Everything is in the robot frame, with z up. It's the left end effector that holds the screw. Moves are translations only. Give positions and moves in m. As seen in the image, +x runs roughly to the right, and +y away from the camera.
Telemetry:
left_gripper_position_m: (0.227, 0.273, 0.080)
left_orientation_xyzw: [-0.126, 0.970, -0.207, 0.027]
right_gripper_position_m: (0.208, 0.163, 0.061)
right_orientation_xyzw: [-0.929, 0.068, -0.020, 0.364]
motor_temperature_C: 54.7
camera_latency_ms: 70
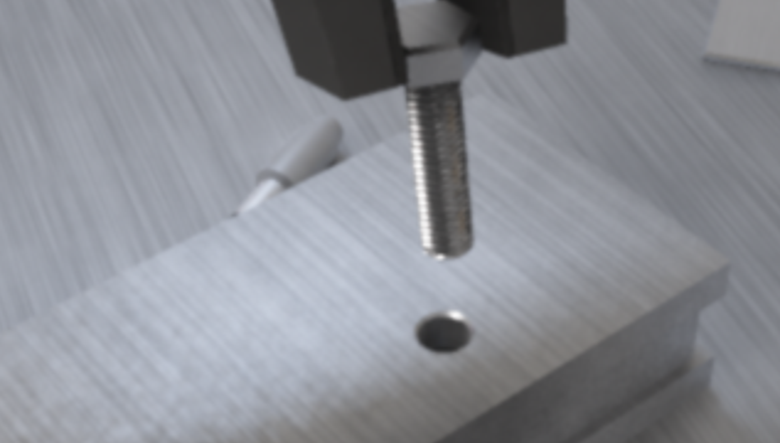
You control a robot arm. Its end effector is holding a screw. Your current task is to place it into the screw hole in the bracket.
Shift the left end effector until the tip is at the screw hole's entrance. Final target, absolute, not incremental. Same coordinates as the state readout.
(0.226, 0.274, 0.061)
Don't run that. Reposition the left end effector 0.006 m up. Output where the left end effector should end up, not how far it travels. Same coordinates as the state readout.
(0.227, 0.273, 0.086)
